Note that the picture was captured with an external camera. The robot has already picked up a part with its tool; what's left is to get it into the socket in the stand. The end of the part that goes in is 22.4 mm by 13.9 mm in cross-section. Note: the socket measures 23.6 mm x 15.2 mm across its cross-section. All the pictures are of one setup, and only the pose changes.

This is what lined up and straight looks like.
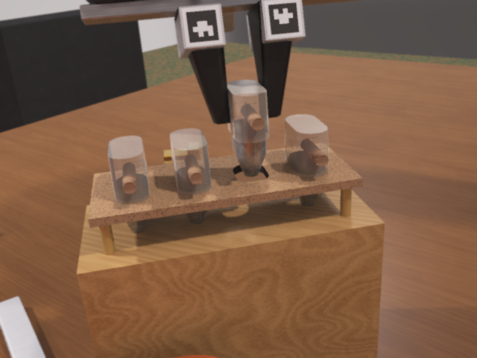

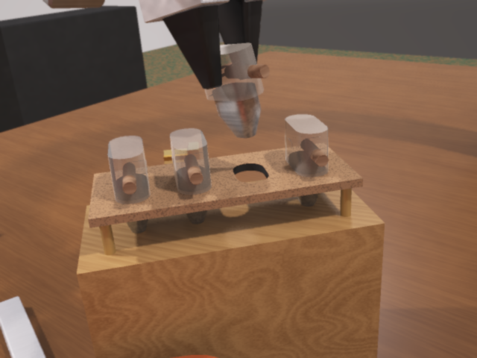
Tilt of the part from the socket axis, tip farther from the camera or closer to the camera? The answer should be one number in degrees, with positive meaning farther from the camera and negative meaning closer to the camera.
+1.1

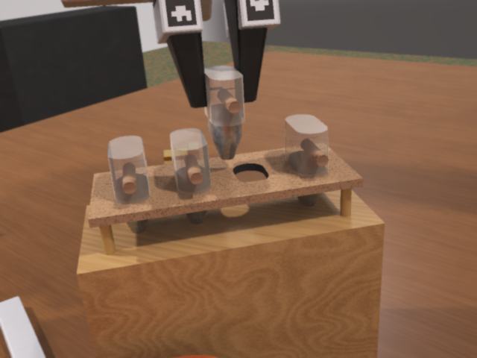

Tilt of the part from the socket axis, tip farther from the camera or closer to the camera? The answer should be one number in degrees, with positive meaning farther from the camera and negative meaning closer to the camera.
+0.4

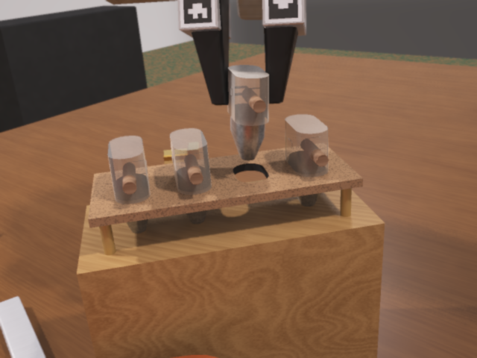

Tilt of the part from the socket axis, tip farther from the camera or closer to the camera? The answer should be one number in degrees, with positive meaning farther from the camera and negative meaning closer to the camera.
-0.6

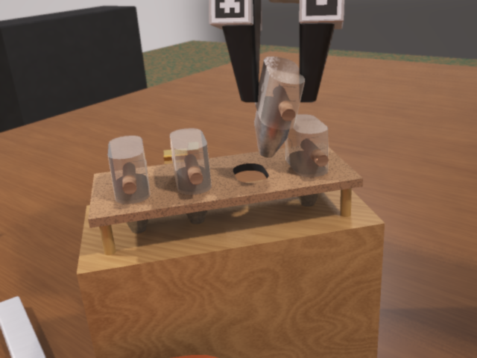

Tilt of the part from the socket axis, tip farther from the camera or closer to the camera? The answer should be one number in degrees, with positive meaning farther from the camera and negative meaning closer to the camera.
+9.1

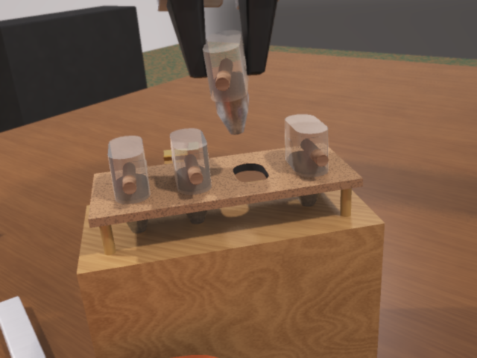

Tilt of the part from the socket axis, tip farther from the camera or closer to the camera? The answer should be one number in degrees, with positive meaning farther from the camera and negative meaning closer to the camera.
+7.3

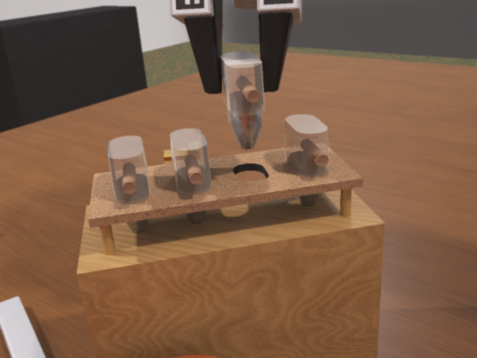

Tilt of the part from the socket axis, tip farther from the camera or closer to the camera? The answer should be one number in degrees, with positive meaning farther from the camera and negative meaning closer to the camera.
+3.2

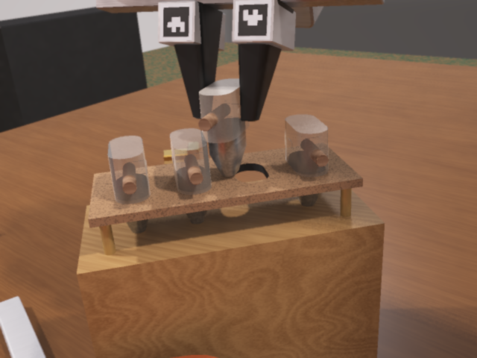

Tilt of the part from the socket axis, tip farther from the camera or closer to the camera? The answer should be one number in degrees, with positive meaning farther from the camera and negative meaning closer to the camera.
0.0
